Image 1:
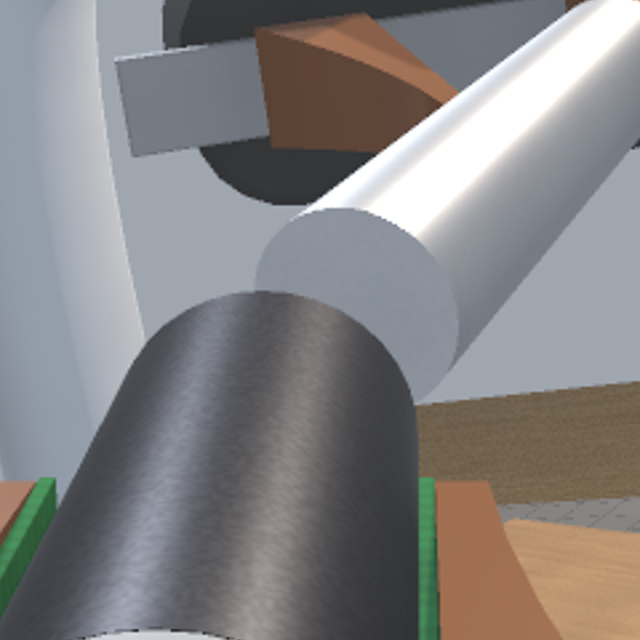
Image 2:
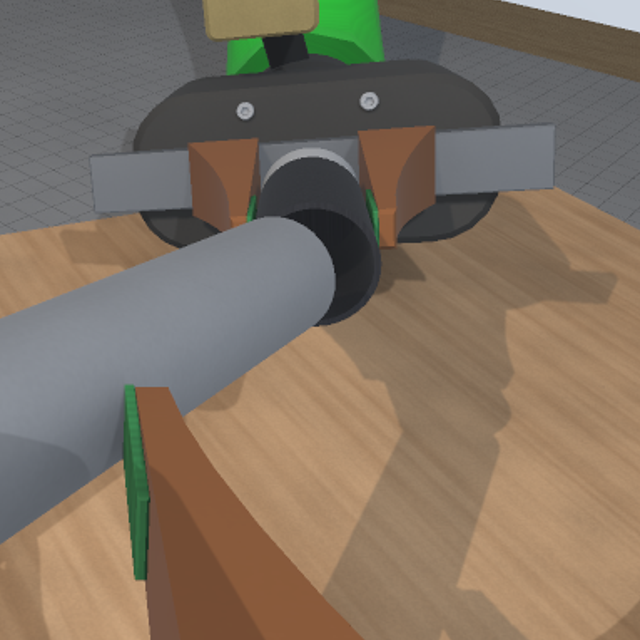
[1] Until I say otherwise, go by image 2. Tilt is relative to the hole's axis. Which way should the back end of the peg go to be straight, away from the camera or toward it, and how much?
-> Away from the camera, 4 degrees.
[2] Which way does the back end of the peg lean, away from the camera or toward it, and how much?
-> Toward the camera, 4 degrees.
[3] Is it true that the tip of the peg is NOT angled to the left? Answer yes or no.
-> yes
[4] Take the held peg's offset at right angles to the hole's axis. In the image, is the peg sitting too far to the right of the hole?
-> No
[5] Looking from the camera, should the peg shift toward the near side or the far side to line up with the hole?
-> Far side
